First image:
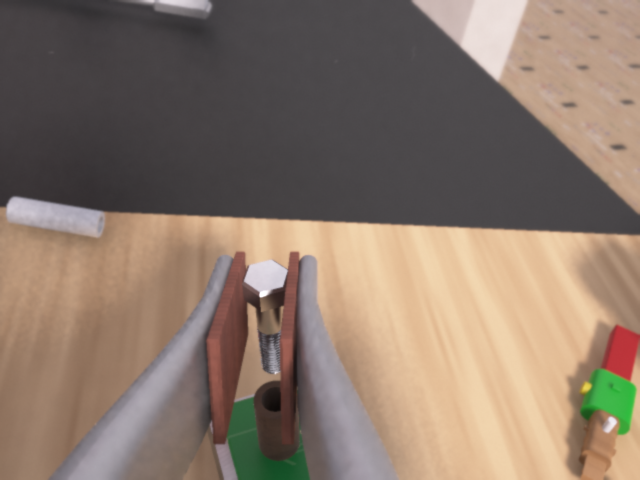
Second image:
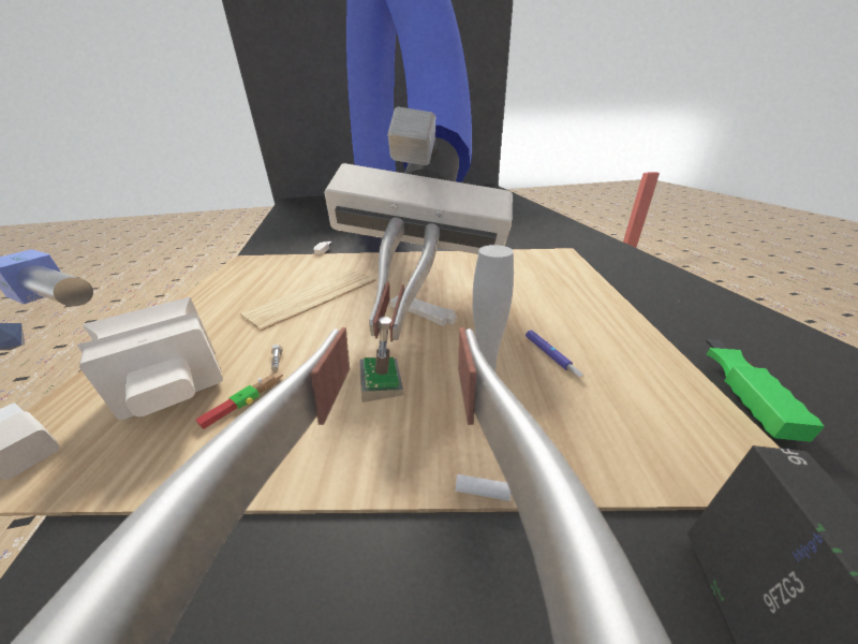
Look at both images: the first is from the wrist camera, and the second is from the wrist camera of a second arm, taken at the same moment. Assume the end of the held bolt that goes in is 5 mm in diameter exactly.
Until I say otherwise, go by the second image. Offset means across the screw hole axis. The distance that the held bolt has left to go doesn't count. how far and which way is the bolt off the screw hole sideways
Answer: 0.6 mm left

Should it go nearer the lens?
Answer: No

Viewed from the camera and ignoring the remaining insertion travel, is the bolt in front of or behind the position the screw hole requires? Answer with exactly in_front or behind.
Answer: in_front
